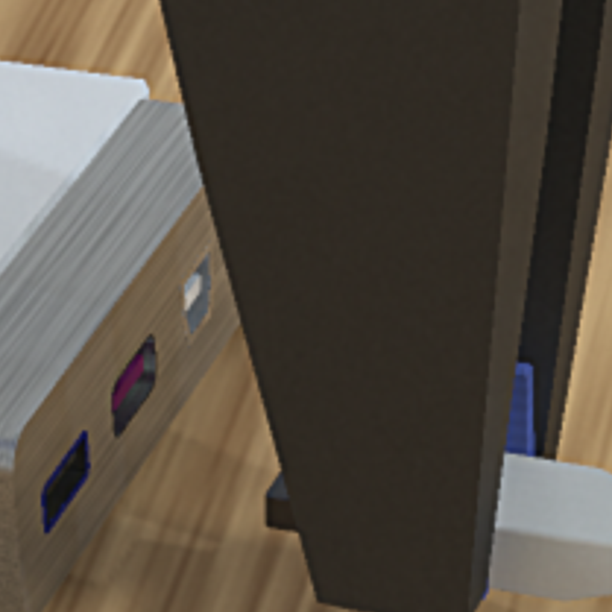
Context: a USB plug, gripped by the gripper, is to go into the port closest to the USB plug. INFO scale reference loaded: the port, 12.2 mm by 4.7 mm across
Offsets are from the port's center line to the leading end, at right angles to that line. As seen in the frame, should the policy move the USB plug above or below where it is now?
Below

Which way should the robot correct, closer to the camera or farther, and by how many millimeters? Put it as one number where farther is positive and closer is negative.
+2.0 mm
